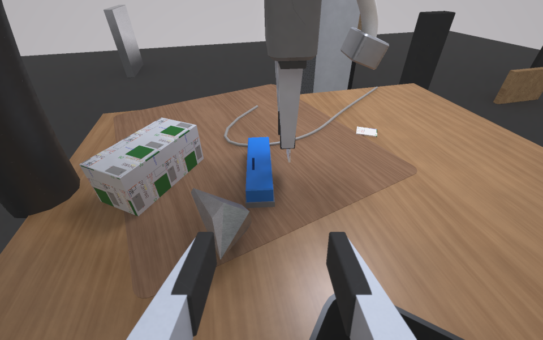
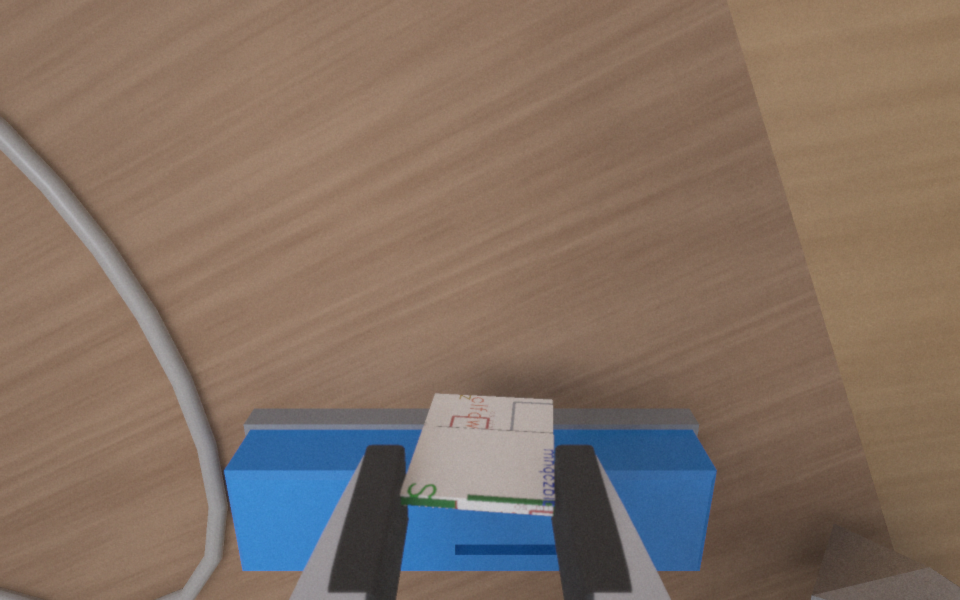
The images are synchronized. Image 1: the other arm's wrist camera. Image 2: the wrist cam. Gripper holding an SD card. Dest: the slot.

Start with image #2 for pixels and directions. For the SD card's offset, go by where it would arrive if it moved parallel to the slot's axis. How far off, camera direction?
42.8 mm too close to the camera.

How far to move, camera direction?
42.8 mm away from the camera.

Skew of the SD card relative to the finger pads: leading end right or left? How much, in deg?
right, 6.0°

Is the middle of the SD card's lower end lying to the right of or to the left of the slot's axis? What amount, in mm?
left, 1.5 mm

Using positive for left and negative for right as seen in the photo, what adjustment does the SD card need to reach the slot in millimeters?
-1.5 mm
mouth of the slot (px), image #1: (253, 163)
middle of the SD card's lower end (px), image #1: (288, 157)
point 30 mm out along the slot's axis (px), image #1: (251, 142)
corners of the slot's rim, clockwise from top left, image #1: (252, 157), (254, 157), (254, 169), (251, 170)
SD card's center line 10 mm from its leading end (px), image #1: (288, 150)
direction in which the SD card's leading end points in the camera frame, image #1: [0.02, 0.86, 0.52]
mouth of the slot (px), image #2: (507, 549)
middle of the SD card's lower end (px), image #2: (493, 400)
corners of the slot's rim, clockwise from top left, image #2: (454, 544), (561, 544), (560, 554), (455, 554)
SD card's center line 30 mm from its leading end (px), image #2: (477, 497)
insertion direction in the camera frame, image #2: [0.00, -0.36, 0.93]
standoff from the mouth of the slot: 4.0 mm
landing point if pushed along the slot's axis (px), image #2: (492, 390)
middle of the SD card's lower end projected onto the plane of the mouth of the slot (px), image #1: (288, 160)

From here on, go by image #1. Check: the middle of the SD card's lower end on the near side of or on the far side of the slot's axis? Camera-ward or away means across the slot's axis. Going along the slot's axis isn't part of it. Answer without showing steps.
far side

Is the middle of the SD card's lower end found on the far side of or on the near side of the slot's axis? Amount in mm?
far side, 5.4 mm
